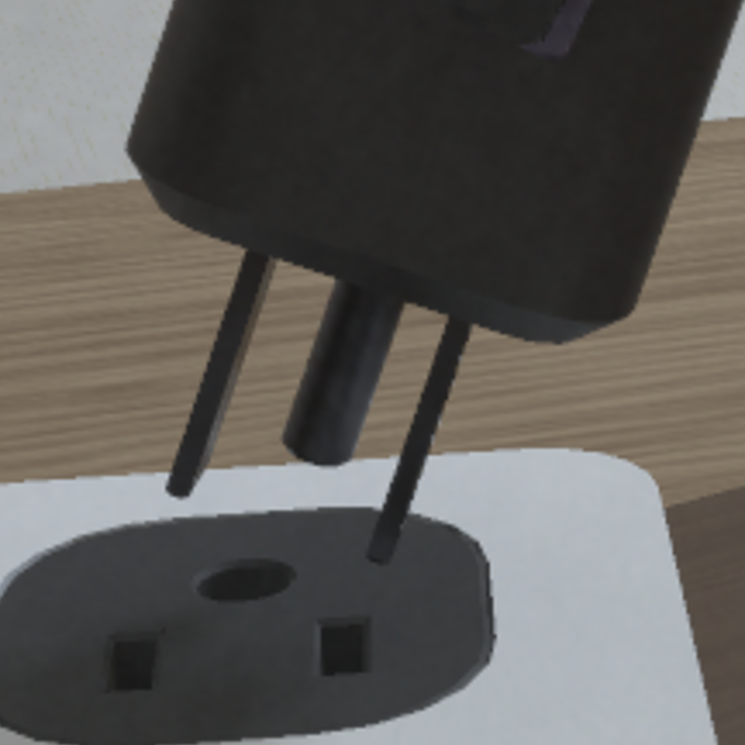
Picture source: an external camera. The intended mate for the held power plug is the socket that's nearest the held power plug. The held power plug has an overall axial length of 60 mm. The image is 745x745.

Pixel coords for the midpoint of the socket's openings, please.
(240, 618)
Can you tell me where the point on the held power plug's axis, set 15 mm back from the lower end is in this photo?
(373, 267)
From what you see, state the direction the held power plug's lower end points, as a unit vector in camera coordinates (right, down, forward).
[-0.34, 0.93, 0.12]
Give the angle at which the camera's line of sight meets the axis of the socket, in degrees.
66 degrees
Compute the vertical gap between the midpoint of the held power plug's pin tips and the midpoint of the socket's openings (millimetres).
9 mm
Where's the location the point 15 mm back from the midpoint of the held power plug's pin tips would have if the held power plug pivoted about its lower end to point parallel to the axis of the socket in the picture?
(290, 257)
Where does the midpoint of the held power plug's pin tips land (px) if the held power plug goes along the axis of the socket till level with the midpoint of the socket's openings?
(303, 614)
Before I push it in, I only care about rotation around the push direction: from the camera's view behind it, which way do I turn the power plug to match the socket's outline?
Counterclockwise
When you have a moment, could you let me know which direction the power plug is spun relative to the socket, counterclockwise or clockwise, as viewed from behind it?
Clockwise
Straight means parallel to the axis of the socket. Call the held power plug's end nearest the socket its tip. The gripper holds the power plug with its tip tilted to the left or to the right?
The tip is tilted to the left.
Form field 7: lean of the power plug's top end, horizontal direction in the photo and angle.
Right, 20°
